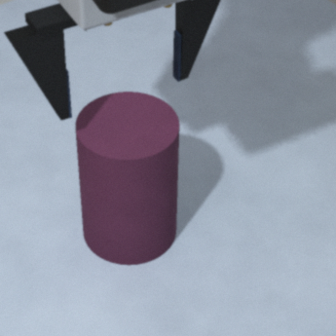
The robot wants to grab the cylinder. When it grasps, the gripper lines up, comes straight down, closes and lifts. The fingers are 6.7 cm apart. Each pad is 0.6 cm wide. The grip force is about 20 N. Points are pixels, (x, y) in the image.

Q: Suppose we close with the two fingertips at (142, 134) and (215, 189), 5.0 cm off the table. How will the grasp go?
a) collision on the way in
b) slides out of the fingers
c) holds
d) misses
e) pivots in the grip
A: b
